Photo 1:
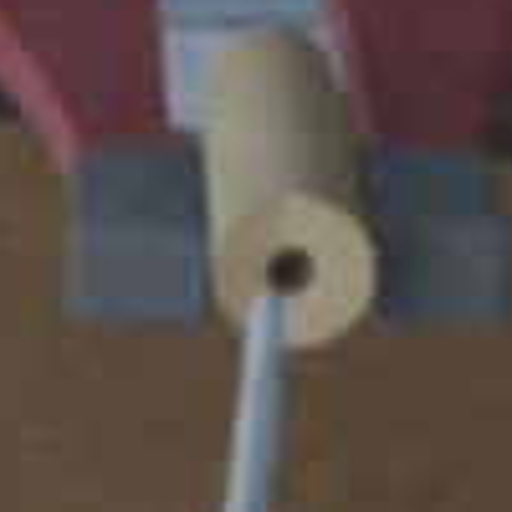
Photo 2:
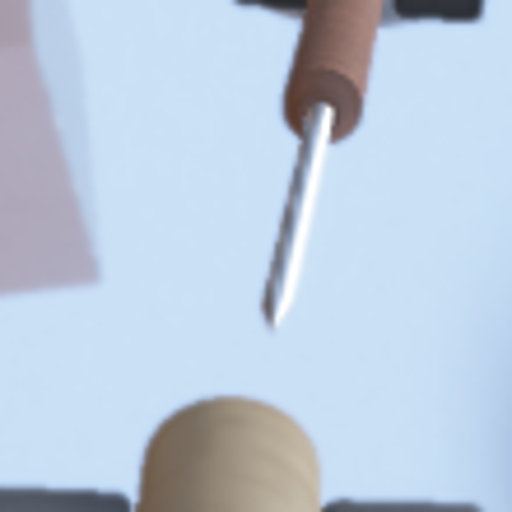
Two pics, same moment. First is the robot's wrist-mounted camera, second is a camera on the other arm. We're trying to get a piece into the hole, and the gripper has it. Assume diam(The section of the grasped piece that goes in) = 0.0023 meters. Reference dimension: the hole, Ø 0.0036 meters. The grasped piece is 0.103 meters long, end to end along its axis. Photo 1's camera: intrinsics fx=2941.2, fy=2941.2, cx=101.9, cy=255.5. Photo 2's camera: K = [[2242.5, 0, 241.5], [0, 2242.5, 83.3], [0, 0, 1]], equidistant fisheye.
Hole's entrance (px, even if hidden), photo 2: (230, 473)
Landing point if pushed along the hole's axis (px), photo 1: (263, 220)
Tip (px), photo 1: (271, 289)
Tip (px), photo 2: (271, 330)
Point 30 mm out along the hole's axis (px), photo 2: (243, 267)
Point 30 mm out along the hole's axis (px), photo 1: (319, 461)
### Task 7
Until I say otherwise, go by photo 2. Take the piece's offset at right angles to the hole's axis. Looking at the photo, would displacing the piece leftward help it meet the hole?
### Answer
Yes
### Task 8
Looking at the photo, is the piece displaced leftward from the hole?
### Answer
No
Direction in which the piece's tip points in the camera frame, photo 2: [-0.12, 0.37, -0.92]
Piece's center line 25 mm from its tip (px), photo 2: (304, 183)
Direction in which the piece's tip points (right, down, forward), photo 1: [0.10, -0.39, 0.92]
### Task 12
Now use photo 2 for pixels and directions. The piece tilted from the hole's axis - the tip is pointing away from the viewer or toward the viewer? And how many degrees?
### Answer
0°
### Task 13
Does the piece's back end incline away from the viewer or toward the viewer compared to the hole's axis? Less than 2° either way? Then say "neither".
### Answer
neither
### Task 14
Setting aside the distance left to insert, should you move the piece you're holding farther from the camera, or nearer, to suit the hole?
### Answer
Farther
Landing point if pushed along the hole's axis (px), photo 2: (268, 420)
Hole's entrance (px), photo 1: (293, 273)
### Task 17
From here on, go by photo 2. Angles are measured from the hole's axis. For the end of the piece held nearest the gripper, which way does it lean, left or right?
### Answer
right
